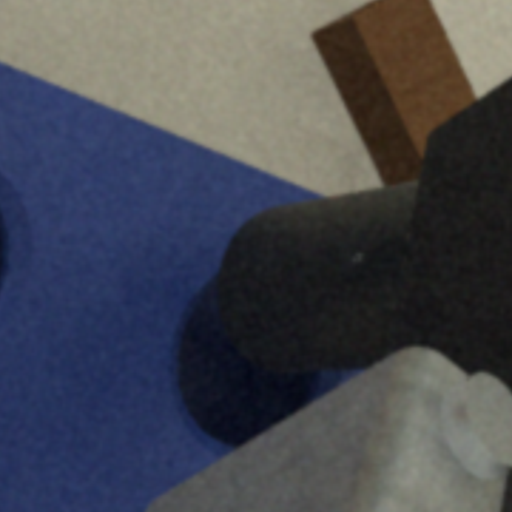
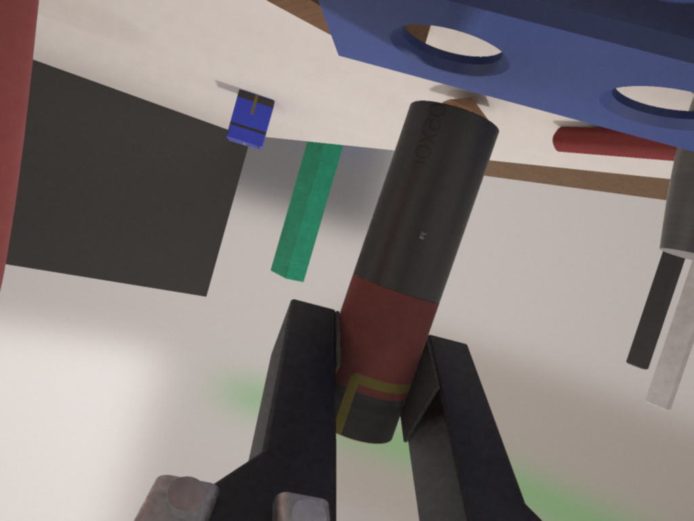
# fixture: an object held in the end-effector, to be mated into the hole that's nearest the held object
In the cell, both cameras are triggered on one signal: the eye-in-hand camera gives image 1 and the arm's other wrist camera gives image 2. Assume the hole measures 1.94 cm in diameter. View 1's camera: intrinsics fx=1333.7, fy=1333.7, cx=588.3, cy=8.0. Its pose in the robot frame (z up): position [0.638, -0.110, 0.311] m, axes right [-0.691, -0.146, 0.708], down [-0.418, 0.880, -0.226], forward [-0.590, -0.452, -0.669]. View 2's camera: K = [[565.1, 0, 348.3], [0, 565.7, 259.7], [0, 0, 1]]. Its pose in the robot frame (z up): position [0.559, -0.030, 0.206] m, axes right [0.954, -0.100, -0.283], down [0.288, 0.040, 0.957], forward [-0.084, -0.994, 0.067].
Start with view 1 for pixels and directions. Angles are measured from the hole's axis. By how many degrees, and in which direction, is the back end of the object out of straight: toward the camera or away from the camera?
2°, away from the camera
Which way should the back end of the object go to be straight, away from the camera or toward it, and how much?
Toward the camera, 2 degrees.
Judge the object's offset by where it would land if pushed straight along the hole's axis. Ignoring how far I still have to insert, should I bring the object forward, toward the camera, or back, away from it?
I should bring it back.
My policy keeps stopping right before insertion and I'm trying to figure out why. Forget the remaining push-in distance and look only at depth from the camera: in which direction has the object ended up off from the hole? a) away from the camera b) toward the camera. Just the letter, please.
b
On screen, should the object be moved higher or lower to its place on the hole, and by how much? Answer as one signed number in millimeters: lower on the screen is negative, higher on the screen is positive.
-7.7 mm
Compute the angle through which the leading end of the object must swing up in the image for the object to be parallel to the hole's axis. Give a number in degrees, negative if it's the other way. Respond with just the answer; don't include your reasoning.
-1
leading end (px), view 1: (287, 287)
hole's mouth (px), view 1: (260, 360)
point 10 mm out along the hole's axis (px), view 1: (309, 356)
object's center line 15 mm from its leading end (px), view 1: (371, 278)
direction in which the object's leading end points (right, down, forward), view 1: [-0.73, 0.20, 0.65]
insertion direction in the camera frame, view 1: [-0.71, 0.23, 0.67]
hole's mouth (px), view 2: (448, 52)
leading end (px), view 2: (454, 117)
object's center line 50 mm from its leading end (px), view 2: (373, 354)
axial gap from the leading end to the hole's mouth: 9.7 mm
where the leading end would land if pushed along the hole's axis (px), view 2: (469, 69)
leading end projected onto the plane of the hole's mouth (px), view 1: (240, 295)
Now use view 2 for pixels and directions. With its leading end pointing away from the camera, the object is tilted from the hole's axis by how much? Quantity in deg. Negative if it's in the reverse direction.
1
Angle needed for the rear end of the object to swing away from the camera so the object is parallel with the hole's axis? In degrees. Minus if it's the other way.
1
